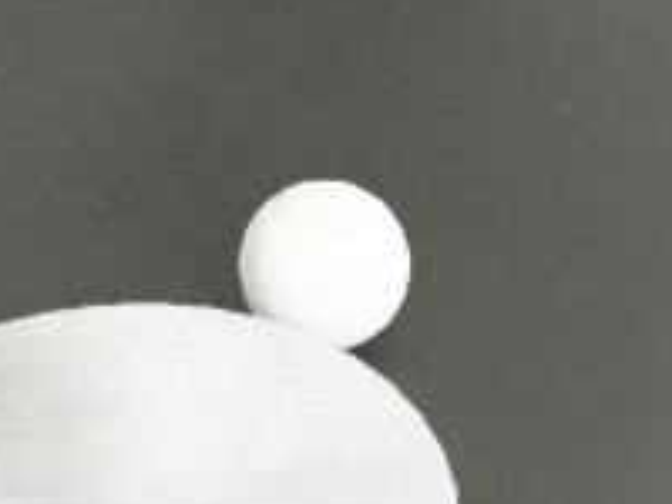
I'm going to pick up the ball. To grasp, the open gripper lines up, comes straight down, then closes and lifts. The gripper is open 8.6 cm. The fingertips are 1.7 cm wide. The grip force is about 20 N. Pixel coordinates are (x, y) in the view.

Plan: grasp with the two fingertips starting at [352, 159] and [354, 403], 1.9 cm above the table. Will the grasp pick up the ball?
Yes.
